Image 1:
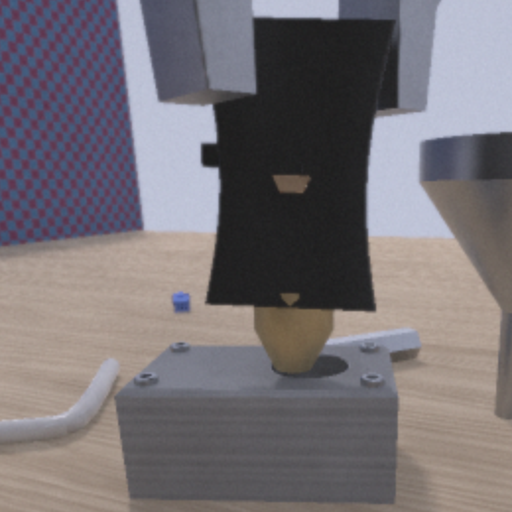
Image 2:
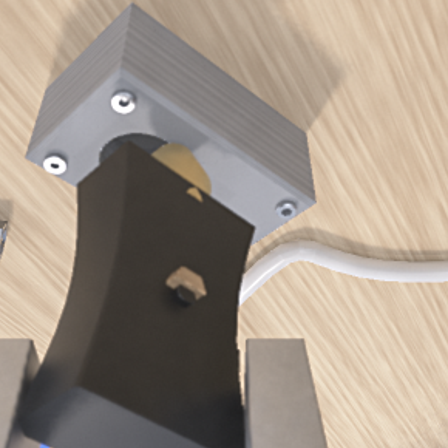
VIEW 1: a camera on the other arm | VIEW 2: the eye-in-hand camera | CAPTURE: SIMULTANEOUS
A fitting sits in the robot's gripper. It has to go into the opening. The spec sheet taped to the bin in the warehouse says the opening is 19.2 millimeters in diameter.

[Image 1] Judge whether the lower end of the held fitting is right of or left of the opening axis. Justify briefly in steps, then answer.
Leading end at (293, 367), opening at (309, 365)
Gap along the axis ≈ 2.5 mm
Pushed straight in, it lands at (293, 377)
Its miss has a component of 16.8 px left
Scale that way ≈ 4.16 px/mm
Offset = 16.8 / 4.16 = 4.0 mm
Answer: Left
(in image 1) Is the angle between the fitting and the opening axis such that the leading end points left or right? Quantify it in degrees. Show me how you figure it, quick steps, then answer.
Leading end at (293, 367)
50 mm back along its center line: (297, 130)
If it were straight, that would be at (285, 130)
The difference has a component of 12.1 px right
At about 4.98 px/mm, that's 12.1 / 4.98 = 2.4 mm
Its back end leans asin(2.4 / 50) = 3° that way, so its leading end points left
Answer: 3 degrees left
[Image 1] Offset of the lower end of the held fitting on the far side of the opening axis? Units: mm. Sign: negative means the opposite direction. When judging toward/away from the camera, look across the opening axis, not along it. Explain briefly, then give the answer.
Image 1: leading end at (293, 367), opening at (309, 365)
Image 2: leading end at (174, 157), opening at (139, 163)
Let g be the gap along the axis, d the offset away from image 1's camera, and s the offset to the right in image 1
s ≈ -4.0 mm
In image 1 it looks -0.4 mm out along the axis: 0.95 g + 0.31 d = -0.4
In image 2 it looks 7.8 mm across the axis (right is positive): -0.48 d - 0.88 s = 7.8
Solving: g = 2.5 mm, d = -8.9 mm
Answer: -8.9
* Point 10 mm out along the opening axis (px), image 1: (309, 325)
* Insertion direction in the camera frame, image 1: [0.02, 0.94, 0.33]
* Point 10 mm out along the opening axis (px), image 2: (135, 194)
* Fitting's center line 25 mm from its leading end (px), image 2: (163, 240)
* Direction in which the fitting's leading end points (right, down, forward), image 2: [0.04, -0.63, 0.78]
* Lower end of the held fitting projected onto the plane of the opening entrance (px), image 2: (175, 149)
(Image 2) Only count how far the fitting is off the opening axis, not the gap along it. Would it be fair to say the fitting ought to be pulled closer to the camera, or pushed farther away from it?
pushed
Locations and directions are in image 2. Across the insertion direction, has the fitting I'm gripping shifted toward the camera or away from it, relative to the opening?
It has shifted toward the camera.
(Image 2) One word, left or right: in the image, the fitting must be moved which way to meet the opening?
left
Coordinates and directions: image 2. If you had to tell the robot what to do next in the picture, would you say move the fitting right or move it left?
I'd say move it left.
